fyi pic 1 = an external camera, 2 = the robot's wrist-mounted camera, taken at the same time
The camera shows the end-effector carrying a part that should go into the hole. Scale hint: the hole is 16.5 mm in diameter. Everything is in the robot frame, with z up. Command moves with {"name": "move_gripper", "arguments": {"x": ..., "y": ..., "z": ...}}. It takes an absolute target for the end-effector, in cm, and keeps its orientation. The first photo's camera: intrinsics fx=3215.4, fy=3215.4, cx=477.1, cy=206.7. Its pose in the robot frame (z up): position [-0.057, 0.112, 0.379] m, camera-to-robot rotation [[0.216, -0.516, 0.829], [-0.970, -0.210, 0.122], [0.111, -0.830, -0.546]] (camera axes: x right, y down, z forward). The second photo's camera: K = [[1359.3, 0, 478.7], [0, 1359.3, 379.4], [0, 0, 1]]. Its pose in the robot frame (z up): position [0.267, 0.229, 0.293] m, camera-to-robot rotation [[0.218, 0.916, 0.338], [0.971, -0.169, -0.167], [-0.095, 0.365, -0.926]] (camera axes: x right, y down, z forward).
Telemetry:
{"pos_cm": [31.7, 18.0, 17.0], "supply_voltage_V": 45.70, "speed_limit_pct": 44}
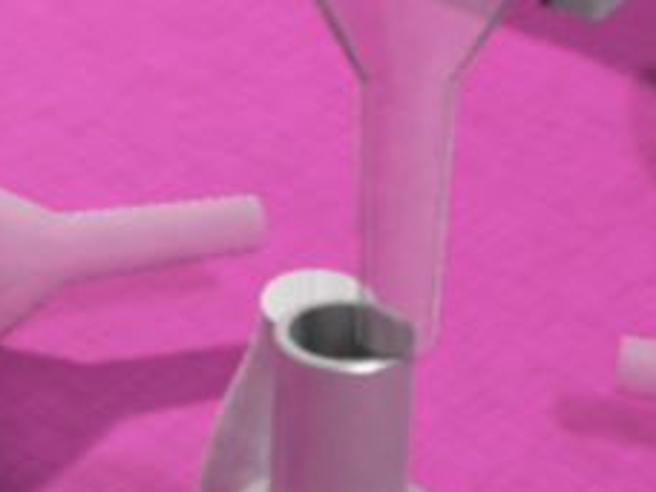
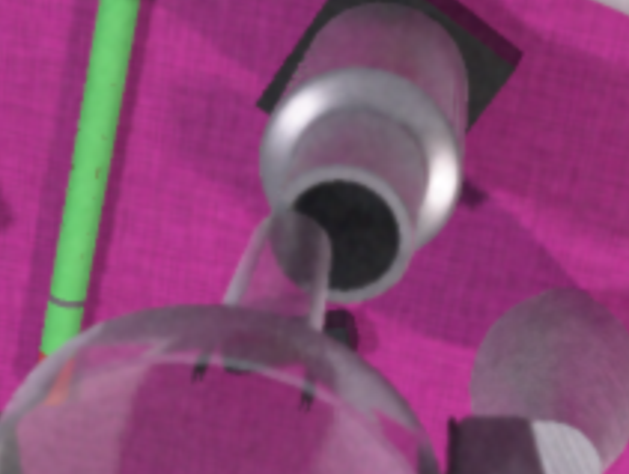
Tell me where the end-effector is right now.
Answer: [31.7, 18.0, 17.0]
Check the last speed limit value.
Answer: 44%
